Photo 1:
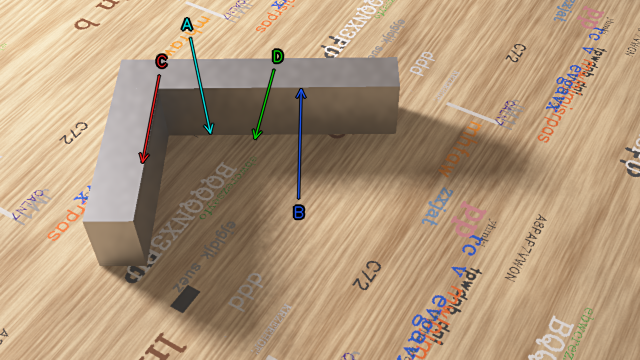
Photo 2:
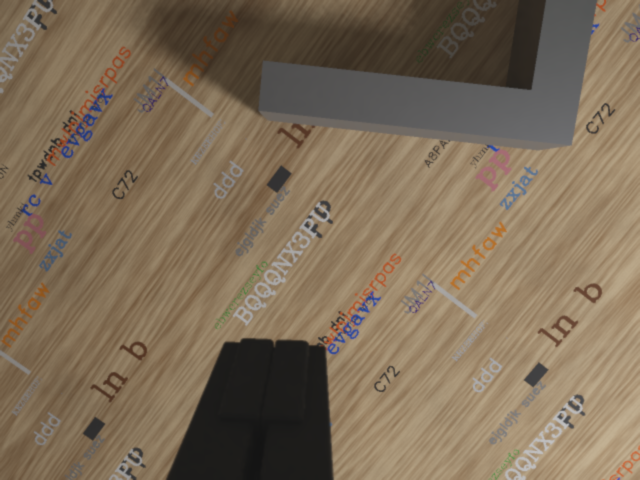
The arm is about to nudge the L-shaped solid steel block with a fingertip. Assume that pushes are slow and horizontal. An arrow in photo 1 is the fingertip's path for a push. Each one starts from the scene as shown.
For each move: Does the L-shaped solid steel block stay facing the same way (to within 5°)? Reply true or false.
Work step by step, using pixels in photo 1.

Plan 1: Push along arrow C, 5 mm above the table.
Center of mass: (214, 124)
Path: (159, 75) to (142, 162)
Looking along the push, its line passes 36 mm right of the center of mass.
Pushing on the right turns it counterclockwise.
Answer: false

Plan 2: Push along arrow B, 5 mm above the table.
Center of mass: (214, 124)
Path: (298, 198) to (301, 89)
Looking along the push, its line passes 42 mm right of the center of mass.
Pushing on the right turns it counterclockwise.
Answer: false
